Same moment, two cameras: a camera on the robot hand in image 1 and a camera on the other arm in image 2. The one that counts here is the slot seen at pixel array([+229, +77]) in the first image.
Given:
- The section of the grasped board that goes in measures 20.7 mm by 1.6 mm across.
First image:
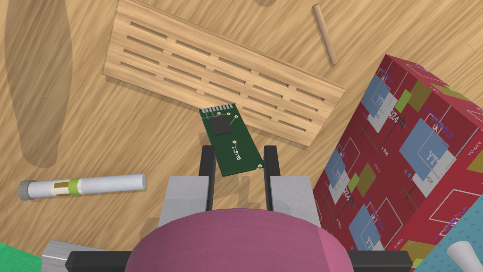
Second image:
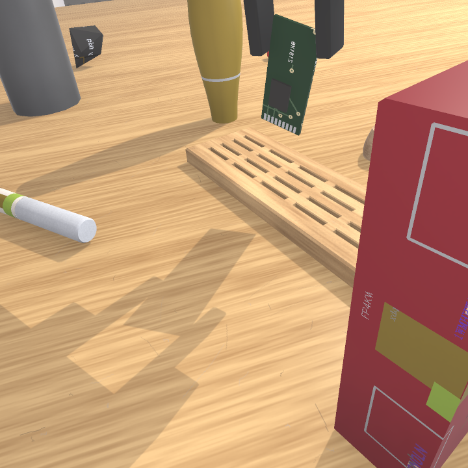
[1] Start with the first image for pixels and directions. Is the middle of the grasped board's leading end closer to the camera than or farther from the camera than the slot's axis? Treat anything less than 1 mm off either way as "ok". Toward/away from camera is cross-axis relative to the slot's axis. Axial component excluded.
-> farther
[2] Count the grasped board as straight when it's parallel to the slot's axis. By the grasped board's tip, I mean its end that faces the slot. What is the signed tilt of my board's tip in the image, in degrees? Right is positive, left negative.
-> -15.9°
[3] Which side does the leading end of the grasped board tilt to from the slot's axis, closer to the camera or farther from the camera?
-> closer
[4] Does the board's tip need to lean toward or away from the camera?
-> It needs to lean away from the camera.
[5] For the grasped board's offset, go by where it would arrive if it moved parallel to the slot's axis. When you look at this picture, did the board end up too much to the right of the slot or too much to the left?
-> left
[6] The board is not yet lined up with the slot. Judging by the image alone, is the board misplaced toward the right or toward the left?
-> Toward the left
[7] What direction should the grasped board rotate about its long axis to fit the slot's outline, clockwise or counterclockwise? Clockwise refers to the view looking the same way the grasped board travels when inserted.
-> clockwise
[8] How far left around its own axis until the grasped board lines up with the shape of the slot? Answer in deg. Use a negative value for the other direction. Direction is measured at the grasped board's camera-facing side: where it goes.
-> -23.3
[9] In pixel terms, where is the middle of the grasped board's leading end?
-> (216, 107)
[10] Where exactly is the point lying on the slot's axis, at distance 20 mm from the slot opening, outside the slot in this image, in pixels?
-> (230, 90)
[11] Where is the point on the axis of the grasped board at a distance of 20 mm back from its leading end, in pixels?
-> (226, 130)
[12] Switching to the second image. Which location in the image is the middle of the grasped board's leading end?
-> (280, 126)
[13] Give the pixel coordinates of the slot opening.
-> (299, 178)
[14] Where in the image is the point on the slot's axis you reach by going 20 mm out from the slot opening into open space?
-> (300, 142)
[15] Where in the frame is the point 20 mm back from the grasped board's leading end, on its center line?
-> (286, 89)
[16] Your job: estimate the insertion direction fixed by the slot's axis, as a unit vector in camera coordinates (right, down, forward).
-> [0.07, 0.80, 0.60]
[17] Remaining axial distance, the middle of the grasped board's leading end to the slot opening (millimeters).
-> 29.2 mm
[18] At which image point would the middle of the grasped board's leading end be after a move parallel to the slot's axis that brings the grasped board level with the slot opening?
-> (280, 180)
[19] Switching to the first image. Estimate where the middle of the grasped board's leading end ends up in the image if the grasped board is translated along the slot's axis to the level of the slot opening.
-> (217, 86)
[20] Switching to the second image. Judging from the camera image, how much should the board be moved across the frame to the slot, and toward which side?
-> 9.4 mm toward the right
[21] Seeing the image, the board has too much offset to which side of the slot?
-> The left
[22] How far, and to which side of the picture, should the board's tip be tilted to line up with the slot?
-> 8.5° to the right
